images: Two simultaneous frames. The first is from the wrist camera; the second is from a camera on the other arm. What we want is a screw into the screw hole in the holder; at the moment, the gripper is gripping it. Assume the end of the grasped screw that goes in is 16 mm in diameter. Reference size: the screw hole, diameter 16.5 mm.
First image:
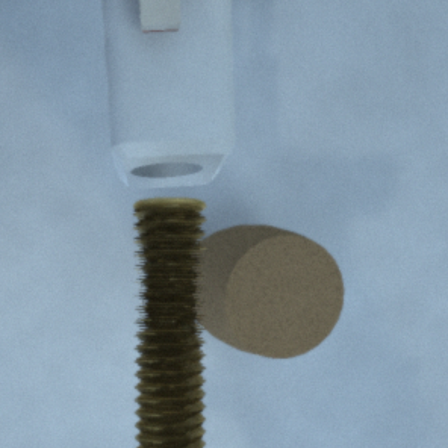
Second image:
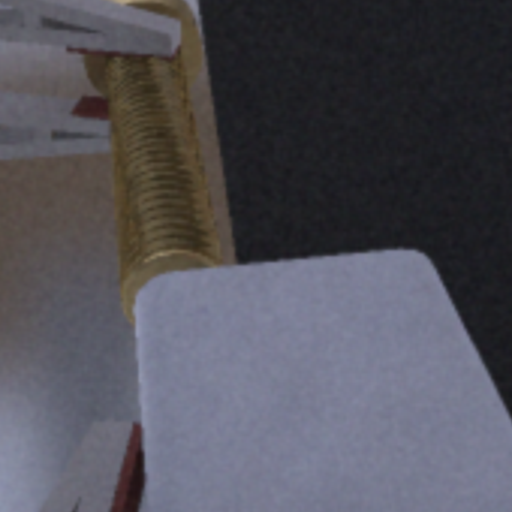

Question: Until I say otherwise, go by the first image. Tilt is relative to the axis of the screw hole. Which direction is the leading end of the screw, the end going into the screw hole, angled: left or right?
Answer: right
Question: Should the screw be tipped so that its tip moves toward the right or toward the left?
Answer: Its tip should move toward the left.
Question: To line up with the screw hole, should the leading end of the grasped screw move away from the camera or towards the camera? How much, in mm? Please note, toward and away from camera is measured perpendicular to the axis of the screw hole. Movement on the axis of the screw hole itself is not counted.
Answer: away, 11.3 mm
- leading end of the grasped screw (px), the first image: [169, 202]
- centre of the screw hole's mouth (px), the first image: [166, 170]
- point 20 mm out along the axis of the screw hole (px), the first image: [170, 260]
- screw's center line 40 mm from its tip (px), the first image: [170, 390]
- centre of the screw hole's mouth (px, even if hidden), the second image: [261, 325]
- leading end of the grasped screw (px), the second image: [175, 298]
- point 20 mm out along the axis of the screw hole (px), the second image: [243, 251]
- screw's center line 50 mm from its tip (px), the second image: [154, 136]
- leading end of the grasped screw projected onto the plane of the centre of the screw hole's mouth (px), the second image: [180, 333]
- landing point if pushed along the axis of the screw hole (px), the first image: [167, 159]
